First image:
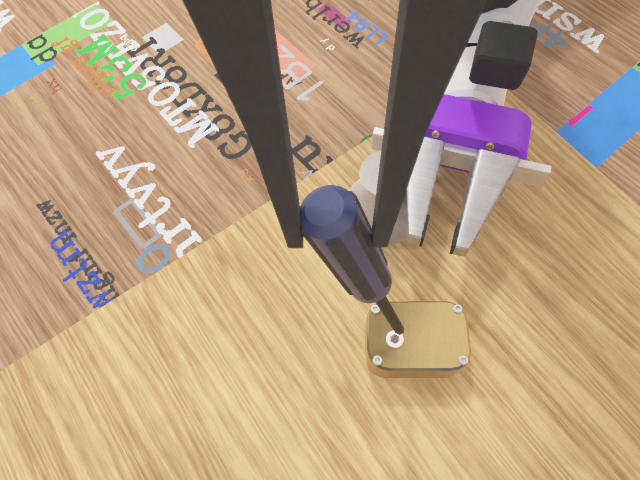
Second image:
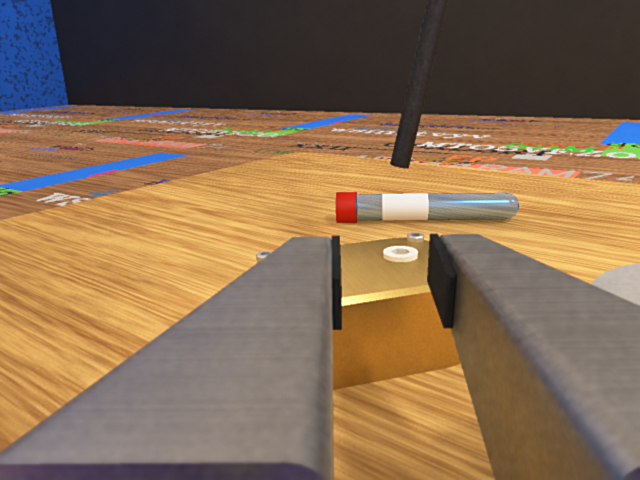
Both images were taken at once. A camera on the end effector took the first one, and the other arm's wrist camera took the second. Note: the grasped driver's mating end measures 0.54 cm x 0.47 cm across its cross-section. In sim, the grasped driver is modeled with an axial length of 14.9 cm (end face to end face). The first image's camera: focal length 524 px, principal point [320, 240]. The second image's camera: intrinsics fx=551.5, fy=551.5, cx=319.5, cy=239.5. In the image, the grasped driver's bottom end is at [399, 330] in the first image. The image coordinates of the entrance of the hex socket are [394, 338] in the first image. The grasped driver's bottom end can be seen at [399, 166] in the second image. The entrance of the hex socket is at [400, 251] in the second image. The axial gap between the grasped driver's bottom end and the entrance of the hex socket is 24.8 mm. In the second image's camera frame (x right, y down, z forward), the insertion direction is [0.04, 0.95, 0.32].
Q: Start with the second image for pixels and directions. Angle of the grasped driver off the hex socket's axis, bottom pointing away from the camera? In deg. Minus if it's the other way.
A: -7
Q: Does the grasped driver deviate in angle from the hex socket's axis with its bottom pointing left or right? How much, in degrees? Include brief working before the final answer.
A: Bottom at [399, 166]
30 mm back along its center line: [424, 57]
If it were straight, that would be at [400, 54]
The difference has a component of 24.8 px right
At about 3.8 px/mm, that's 24.8 / 3.8 = 6.5 mm
Its top leans asin(6.5 / 30) = 13° that way, so its bottom points left
Answer: 13 deg left
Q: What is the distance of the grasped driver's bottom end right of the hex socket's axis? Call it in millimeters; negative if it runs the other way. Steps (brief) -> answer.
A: Bottom at [399, 166], hex socket at [400, 251]
Gap along the axis ≈ 24.8 mm
Pushed straight in, it lands at [398, 249]
Its miss has a component of 2.1 px left
Scale that way ≈ 3.42 px/mm
Offset = 2.1 / 3.42 = 0.6 mm
Answer: -0.6
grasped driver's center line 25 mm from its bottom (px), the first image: [392, 318]
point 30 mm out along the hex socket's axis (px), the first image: [400, 324]
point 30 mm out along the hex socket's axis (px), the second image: [401, 149]
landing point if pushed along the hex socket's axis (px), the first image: [395, 341]
